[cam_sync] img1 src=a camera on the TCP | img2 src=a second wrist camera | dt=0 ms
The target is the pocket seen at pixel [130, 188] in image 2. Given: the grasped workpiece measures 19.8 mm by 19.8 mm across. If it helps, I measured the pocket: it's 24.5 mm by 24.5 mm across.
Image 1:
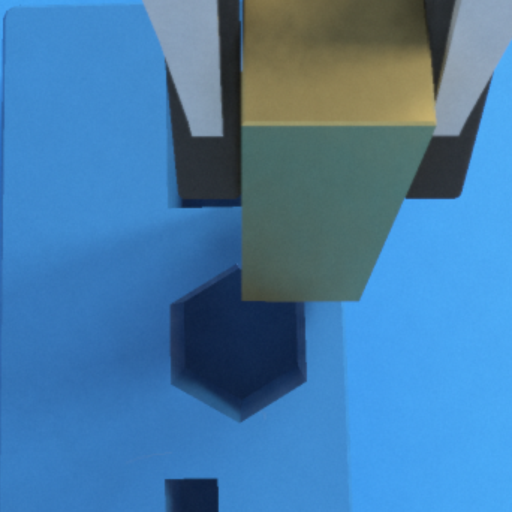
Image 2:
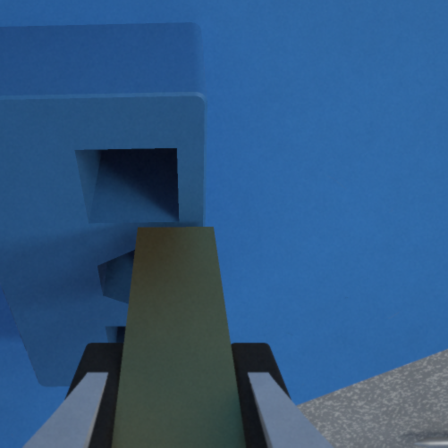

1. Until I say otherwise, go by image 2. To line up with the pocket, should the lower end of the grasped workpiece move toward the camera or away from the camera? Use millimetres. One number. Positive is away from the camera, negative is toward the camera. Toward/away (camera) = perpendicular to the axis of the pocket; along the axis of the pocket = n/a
-18.8

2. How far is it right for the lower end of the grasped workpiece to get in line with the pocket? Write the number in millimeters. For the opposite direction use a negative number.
-12.9

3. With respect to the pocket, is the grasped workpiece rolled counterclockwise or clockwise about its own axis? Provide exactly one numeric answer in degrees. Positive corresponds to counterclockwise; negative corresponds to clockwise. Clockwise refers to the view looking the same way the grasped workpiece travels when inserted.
-1
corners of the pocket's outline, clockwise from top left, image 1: (165, 76), (297, 73), (302, 205), (167, 208)
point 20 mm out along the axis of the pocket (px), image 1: (230, 121)
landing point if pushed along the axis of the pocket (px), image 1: (297, 247)
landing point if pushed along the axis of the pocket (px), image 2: (175, 241)
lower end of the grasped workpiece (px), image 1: (299, 245)
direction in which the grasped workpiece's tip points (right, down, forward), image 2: [-0.01, -0.45, 0.89]
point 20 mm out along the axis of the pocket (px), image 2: (124, 245)
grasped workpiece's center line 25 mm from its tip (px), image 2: (176, 317)
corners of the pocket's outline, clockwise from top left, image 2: (74, 149), (176, 147), (179, 221), (88, 223)
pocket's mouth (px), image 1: (233, 140)
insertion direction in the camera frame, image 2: [0.00, -0.67, 0.74]
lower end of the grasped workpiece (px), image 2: (175, 258)
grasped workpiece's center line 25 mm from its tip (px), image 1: (308, 194)

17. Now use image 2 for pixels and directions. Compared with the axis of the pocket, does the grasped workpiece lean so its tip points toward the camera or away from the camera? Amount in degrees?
away, 15°

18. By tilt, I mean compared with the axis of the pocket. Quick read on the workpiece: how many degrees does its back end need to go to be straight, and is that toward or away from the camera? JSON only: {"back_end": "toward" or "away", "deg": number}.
{"back_end": "away", "deg": 15}

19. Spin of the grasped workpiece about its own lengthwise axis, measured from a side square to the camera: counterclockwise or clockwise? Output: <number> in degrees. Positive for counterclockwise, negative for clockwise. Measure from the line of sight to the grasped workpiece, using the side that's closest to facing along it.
0
